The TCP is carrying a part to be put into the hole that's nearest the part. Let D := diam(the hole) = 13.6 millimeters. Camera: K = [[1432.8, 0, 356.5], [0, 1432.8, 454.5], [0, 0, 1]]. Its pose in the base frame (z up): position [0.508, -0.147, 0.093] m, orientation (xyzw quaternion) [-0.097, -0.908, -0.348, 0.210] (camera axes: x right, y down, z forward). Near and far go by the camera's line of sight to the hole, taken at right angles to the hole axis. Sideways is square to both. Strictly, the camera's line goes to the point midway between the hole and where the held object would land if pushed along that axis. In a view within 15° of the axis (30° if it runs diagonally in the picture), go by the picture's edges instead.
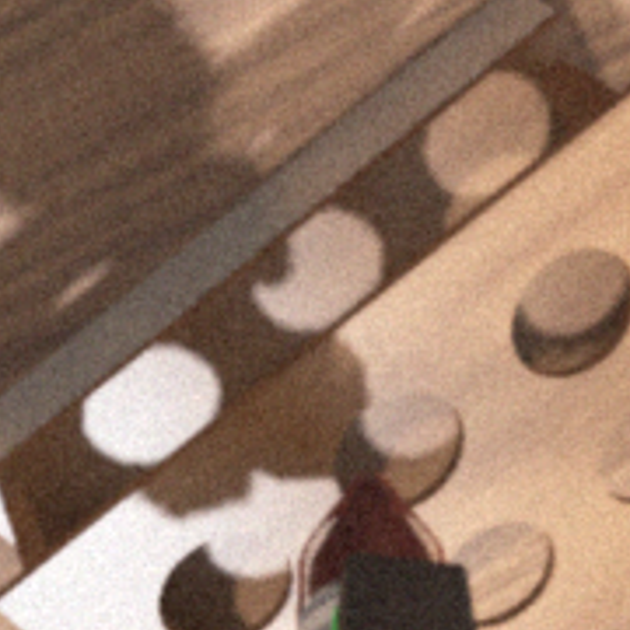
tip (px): [370, 483]
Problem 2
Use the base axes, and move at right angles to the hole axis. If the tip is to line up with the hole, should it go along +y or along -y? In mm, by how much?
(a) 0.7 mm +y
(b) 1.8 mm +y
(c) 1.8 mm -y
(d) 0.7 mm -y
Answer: d
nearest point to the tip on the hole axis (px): [408, 465]
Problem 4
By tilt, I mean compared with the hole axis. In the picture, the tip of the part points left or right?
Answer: right
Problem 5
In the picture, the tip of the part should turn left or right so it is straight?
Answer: left
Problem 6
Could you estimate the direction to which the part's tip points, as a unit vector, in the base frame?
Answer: [-0.44, 0.08, -0.90]
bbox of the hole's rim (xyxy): [333, 392, 464, 514]
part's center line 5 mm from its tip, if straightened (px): [391, 512]
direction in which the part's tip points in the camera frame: [-0.01, -0.61, 0.79]
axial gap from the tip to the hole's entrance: 2.0 mm
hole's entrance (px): [400, 454]
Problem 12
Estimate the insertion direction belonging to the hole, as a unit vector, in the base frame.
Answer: [-0.07, 0.14, -0.99]
